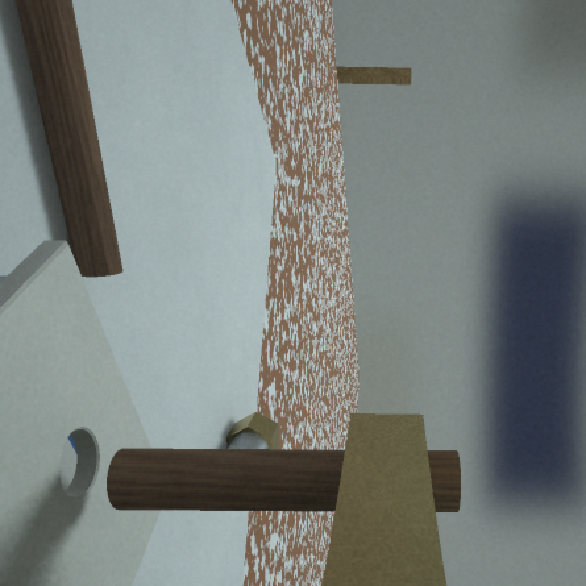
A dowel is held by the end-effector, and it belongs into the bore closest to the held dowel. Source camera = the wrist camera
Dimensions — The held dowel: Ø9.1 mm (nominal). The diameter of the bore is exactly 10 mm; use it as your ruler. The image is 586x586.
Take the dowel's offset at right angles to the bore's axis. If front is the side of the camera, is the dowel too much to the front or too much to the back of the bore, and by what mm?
Too much to the back, 0.7 mm.

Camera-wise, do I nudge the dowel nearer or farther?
nearer

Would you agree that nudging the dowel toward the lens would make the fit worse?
No

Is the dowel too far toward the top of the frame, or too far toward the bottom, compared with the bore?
Too far toward the bottom

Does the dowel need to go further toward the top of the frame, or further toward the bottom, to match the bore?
Further toward the top
